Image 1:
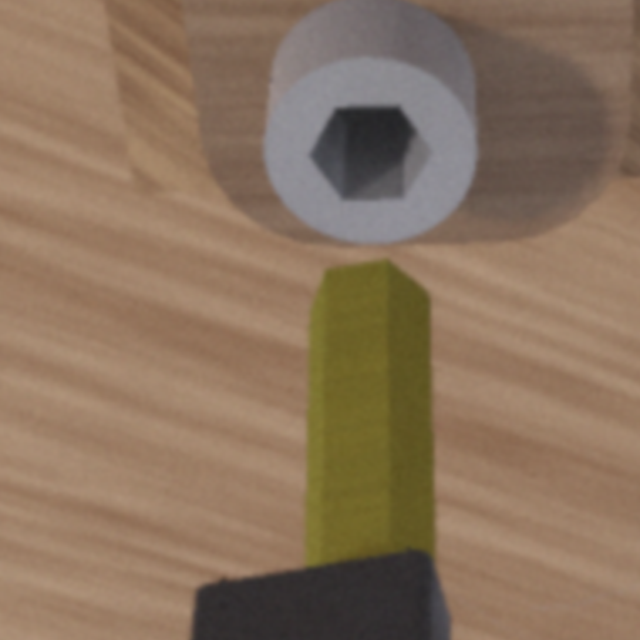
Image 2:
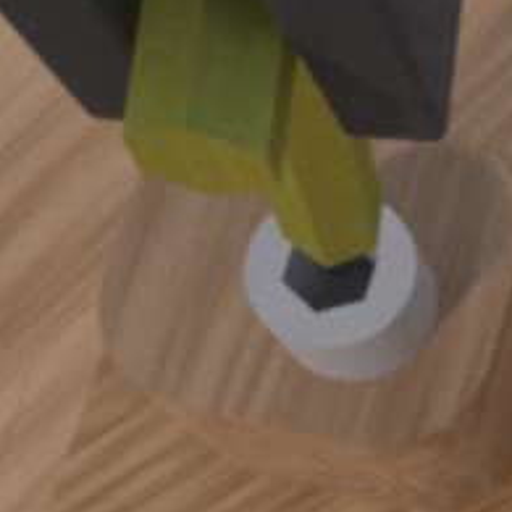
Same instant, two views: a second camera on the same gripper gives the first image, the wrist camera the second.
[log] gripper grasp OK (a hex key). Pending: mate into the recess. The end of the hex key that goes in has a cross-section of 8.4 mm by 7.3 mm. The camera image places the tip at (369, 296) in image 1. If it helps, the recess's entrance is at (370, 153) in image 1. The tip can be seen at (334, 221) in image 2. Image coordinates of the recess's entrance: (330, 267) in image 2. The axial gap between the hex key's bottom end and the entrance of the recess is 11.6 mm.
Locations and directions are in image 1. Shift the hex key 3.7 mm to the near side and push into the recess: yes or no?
No. Swing the hex key's back end 9° to the near side, pivoting on its tip. Roll it 10° clockwise, as seen from its back end. Then make that move, and guide it straight in.
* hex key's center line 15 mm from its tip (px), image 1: (369, 464)
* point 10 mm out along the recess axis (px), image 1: (367, 236)
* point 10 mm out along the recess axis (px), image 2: (295, 218)
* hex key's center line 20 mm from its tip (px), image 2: (297, 104)
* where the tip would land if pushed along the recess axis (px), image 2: (371, 278)
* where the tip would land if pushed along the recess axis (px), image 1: (372, 199)
